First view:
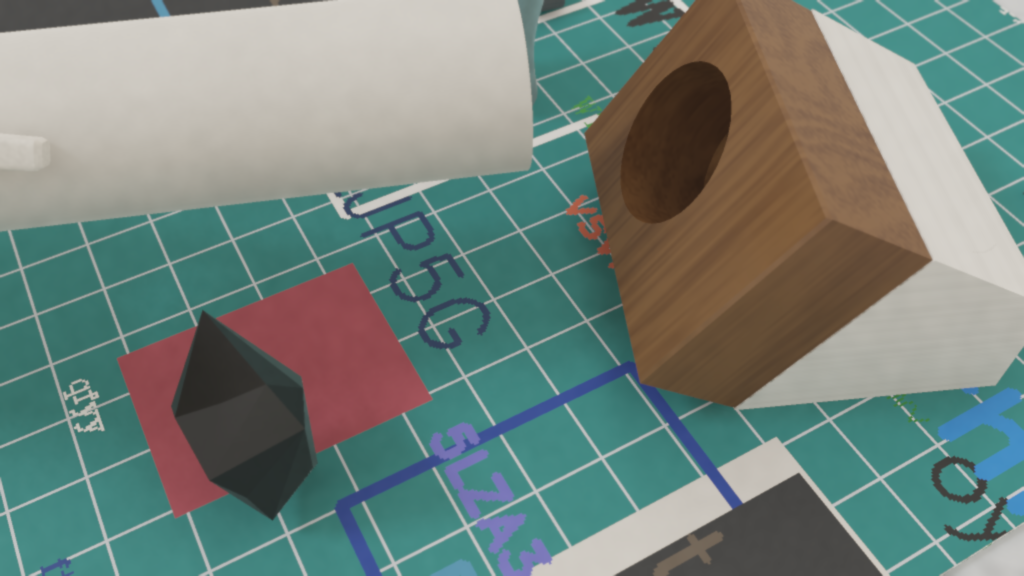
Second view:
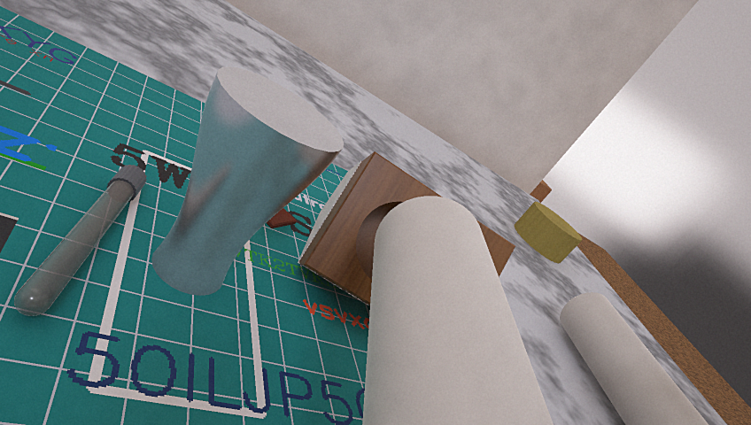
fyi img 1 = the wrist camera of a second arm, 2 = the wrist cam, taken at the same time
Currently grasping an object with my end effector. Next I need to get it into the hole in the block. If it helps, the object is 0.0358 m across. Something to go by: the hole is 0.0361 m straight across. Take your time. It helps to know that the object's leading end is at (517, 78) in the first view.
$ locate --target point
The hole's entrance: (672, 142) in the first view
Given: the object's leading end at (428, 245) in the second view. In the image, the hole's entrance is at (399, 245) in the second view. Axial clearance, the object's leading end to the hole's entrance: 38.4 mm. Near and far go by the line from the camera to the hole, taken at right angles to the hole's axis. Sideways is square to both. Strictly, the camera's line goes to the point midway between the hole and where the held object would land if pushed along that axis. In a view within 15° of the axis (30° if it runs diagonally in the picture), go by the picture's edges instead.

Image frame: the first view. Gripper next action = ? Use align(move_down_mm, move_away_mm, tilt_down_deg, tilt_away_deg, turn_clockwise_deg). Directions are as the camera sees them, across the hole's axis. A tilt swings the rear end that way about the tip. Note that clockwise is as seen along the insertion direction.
align(0.0, -1.1, -28, -16, 0)
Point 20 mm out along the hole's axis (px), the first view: (596, 111)
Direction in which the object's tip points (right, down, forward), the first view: [0.99, -0.13, 0.09]
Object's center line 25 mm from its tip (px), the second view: (434, 287)
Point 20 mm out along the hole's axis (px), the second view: (414, 245)
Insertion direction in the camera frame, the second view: [-0.23, 0.06, 0.97]
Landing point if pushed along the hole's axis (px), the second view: (396, 245)
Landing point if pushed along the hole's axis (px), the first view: (669, 141)
